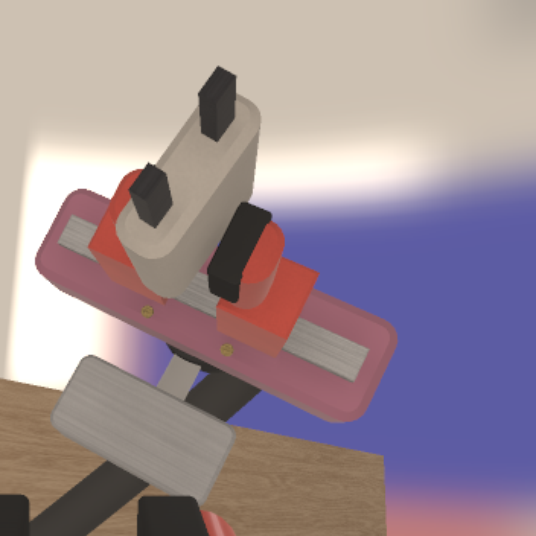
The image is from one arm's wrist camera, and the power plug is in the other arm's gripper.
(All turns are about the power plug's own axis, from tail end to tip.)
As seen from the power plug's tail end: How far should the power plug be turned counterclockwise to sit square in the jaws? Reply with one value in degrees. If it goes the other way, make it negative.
-9
